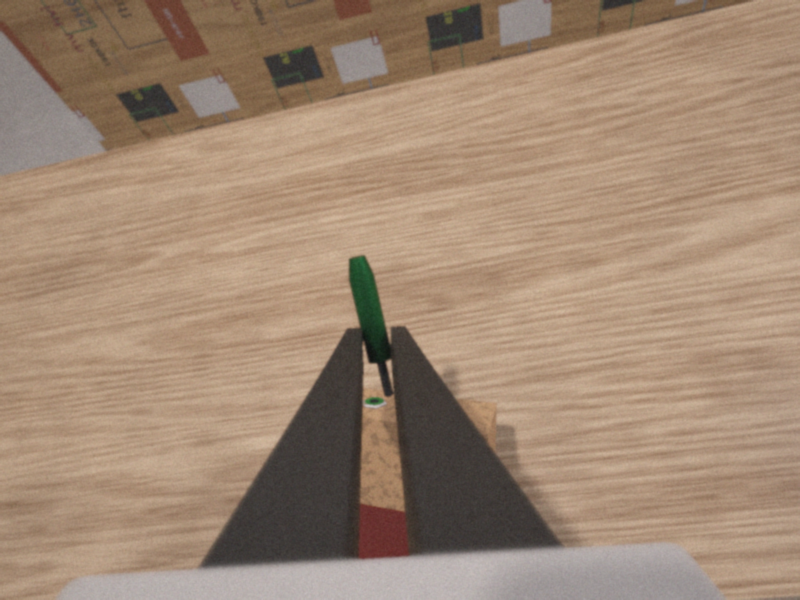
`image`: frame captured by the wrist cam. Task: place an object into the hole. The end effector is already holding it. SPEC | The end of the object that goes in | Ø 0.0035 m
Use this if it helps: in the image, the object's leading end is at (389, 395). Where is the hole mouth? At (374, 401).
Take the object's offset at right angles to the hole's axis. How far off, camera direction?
18.3 mm too close to the camera.

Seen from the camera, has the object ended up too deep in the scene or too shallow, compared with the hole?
Too shallow

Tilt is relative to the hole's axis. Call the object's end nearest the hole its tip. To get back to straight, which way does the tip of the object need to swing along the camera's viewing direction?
Away from the camera

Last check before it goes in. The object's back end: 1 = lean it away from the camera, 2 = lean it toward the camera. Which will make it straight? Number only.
2

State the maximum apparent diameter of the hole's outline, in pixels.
10 px

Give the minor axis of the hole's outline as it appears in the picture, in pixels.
4 px

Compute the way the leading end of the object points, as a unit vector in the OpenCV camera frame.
[0.21, 0.96, 0.21]

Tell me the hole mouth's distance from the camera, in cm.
20.6 cm

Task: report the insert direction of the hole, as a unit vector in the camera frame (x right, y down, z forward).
[0.02, 0.97, 0.24]

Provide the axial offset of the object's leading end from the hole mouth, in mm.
10.4 mm

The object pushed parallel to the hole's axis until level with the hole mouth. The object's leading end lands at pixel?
(389, 422)

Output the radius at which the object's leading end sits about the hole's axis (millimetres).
19.2 mm
